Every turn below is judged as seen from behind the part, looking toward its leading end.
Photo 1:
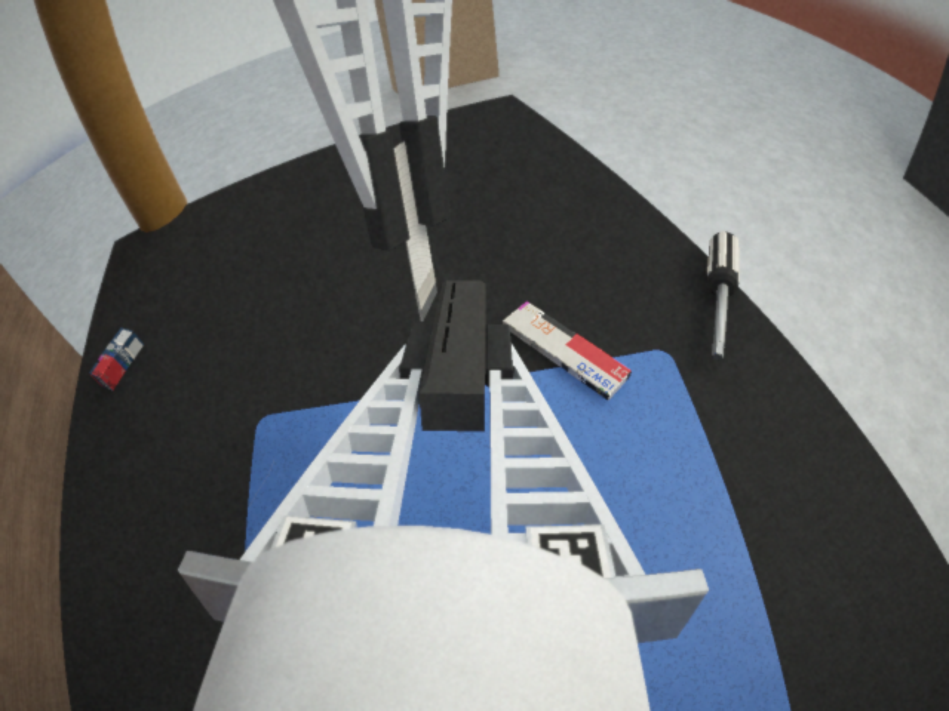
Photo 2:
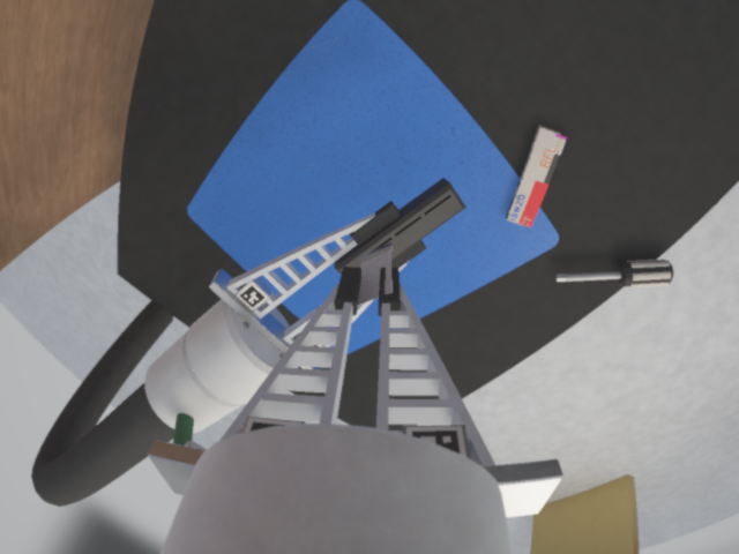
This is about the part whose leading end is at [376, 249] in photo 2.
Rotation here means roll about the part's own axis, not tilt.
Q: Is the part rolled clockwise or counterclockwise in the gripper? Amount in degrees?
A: Counterclockwise, 27 degrees
